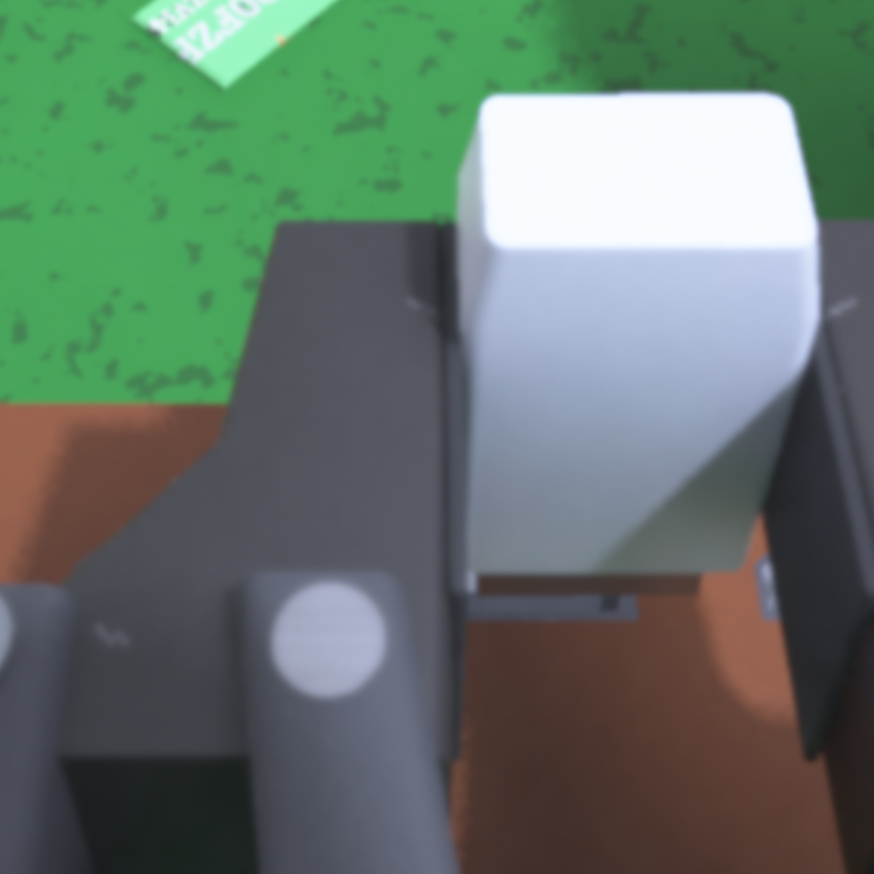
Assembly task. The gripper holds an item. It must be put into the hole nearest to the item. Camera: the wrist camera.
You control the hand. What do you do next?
Move the item 4 mm left and 3 mm to the far side. Then push it straight in.
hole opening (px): (523, 576)
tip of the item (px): (583, 562)
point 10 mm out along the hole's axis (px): (530, 509)
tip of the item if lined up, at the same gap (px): (531, 500)
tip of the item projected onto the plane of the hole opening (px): (572, 636)
